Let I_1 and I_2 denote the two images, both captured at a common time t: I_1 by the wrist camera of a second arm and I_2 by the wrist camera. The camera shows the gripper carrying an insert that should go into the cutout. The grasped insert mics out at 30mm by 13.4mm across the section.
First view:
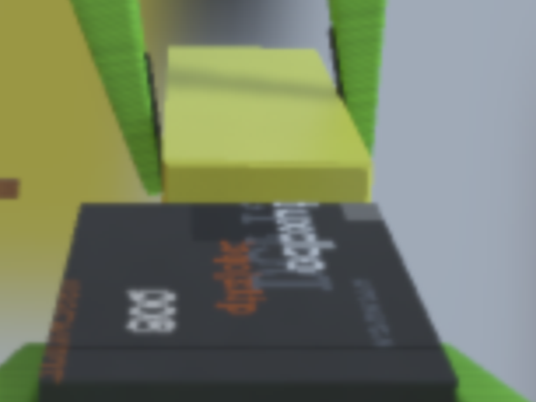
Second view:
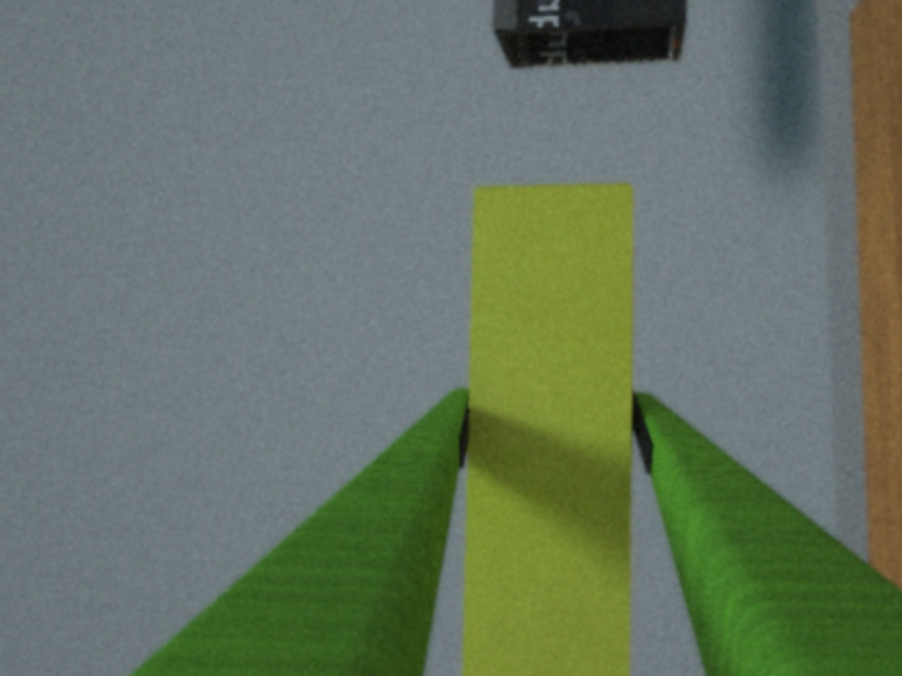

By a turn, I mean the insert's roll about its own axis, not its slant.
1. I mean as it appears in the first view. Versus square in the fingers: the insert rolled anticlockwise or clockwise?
clockwise
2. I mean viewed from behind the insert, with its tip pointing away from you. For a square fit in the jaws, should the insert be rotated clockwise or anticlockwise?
clockwise
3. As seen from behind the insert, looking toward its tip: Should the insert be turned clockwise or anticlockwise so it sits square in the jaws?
clockwise
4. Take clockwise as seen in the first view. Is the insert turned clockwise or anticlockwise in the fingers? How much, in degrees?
9 degrees clockwise
